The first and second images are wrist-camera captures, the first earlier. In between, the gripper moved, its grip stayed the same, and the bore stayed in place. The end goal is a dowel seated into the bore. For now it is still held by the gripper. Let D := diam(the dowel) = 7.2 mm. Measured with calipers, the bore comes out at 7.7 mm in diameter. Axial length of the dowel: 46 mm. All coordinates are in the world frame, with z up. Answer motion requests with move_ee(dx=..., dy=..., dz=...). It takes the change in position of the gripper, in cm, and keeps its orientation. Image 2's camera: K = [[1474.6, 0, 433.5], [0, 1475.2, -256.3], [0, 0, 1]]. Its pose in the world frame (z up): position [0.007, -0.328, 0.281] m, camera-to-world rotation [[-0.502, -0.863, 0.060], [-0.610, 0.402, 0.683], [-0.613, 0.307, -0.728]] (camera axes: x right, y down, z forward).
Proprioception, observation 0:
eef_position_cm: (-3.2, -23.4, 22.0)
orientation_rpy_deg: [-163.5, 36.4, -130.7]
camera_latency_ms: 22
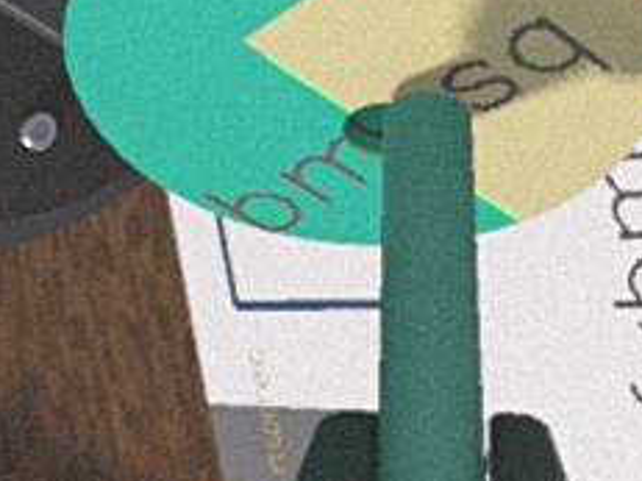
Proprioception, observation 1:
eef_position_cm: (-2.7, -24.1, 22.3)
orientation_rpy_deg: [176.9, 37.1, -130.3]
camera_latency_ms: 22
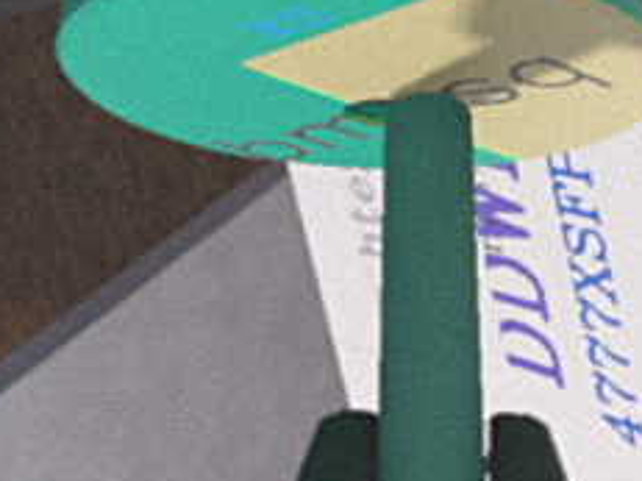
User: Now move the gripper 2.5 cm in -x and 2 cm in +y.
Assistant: move_ee(dx=-2.5, dy=2.0, dz=0.0)

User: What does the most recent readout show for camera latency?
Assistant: 22 ms
